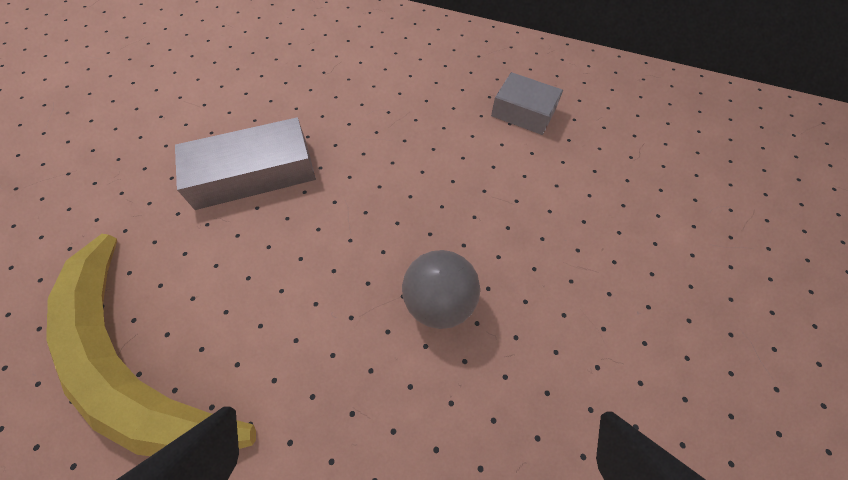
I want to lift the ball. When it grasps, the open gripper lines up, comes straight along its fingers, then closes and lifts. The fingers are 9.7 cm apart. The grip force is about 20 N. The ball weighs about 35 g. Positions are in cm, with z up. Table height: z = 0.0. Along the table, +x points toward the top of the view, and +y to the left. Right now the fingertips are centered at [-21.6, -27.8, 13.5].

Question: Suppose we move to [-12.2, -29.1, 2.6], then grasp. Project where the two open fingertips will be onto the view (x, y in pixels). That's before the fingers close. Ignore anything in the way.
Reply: [362, 276] and [517, 279]

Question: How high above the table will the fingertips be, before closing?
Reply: 2.6 cm

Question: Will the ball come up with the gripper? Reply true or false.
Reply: true

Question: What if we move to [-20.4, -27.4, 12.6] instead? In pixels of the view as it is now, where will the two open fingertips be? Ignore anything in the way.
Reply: [242, 389] and [563, 393]

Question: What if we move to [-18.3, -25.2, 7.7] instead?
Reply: [247, 356] and [470, 360]
